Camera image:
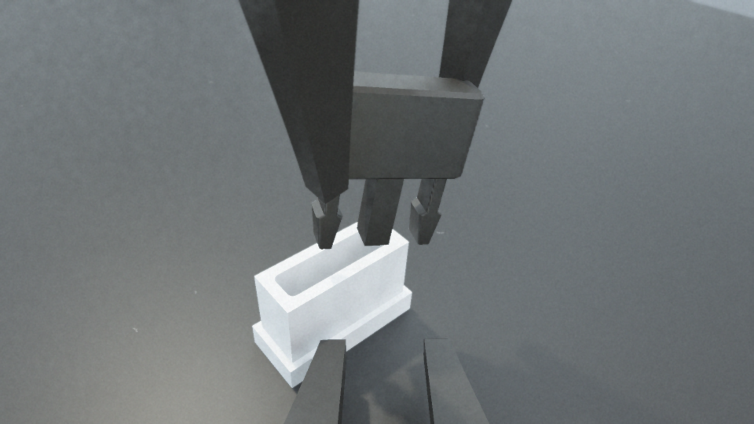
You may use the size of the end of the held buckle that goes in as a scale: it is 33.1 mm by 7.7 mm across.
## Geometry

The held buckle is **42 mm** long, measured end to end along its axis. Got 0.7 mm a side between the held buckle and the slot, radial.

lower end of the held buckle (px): (372, 237)
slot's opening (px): (334, 258)
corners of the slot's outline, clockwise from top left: (271, 277), (372, 224), (392, 240), (291, 298)
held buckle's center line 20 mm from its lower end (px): (386, 171)
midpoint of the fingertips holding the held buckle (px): (394, 147)
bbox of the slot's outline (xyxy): [271, 224, 392, 298]
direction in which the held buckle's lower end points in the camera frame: [-0.17, 0.83, 0.53]
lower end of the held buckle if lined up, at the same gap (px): (334, 232)
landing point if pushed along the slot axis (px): (370, 263)
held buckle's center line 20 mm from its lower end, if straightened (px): (375, 175)
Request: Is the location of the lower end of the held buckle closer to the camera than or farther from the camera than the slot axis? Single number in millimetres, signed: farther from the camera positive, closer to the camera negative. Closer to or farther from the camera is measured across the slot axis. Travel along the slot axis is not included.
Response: -1.7
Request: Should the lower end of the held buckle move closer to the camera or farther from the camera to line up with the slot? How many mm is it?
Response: 1.7 mm farther
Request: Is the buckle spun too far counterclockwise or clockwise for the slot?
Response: Clockwise
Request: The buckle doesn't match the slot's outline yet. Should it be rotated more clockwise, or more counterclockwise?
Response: It should be rotated more counterclockwise.
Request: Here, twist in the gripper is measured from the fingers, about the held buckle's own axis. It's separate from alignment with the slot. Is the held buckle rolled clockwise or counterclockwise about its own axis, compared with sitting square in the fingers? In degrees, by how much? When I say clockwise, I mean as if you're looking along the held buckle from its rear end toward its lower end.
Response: 27° clockwise
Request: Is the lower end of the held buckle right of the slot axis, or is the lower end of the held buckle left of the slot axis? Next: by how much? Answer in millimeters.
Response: 9.8 mm right
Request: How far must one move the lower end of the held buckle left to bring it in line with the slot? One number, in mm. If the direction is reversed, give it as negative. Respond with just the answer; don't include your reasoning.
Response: 9.8
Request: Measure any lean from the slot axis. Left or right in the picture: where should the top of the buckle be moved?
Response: Left
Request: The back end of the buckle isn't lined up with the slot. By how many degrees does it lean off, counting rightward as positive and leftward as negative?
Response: +7°
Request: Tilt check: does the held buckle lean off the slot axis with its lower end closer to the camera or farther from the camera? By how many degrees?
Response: 7° closer
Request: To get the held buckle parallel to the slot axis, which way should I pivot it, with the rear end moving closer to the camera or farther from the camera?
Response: closer
